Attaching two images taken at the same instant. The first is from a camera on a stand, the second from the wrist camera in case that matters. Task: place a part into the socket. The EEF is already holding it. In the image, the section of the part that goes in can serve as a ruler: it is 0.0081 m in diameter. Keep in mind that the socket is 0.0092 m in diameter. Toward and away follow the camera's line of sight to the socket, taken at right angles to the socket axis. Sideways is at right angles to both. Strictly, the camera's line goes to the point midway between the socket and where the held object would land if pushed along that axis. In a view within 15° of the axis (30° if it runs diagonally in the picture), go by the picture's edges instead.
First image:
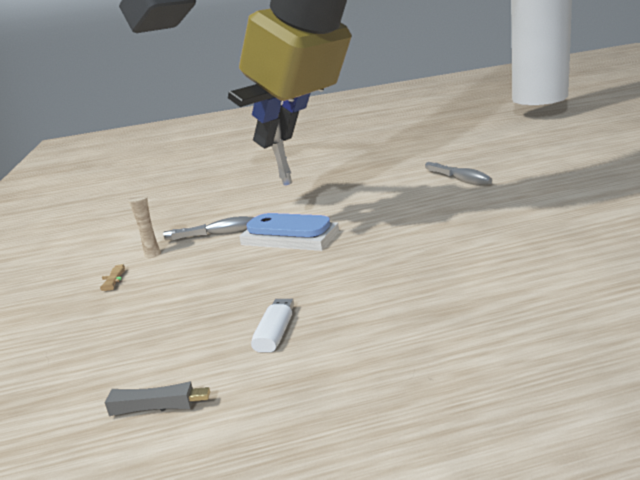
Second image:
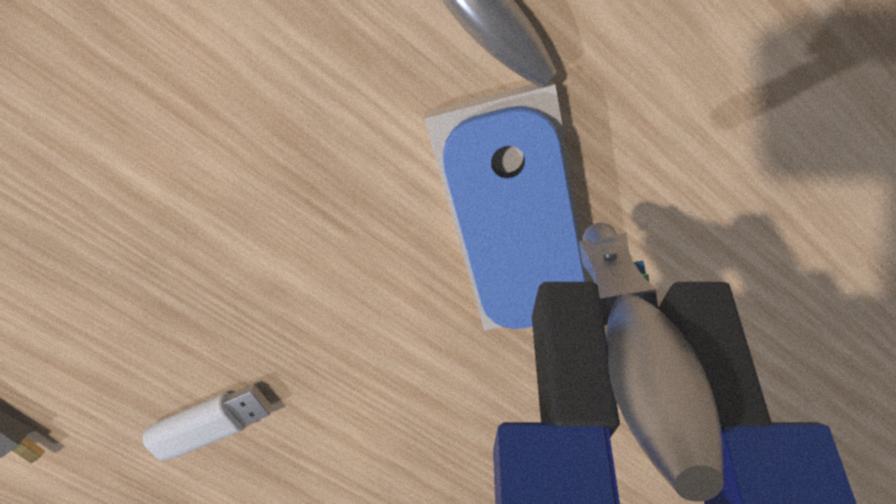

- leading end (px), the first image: [287, 183]
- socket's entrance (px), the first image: [266, 219]
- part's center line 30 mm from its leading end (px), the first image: [278, 148]
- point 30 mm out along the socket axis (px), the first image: [260, 184]
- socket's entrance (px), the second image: [507, 162]
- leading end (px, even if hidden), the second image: [599, 237]
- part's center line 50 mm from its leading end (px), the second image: [645, 350]
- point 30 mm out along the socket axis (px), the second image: [518, 205]
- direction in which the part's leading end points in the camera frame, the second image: [0.08, -0.40, 0.91]
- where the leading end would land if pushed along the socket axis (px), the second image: [580, 198]
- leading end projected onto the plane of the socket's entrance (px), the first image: [292, 212]

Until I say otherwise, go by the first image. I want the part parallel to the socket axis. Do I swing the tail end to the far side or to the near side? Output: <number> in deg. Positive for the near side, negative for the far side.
0

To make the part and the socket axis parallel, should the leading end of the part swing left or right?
left

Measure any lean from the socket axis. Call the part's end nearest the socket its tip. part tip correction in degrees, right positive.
-6

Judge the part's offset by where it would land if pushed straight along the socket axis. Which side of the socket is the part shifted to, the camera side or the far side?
The far side, 7.0 mm.

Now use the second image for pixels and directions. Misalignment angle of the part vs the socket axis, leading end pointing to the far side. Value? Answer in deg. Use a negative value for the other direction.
5

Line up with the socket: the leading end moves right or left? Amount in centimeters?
left, 1.47 cm
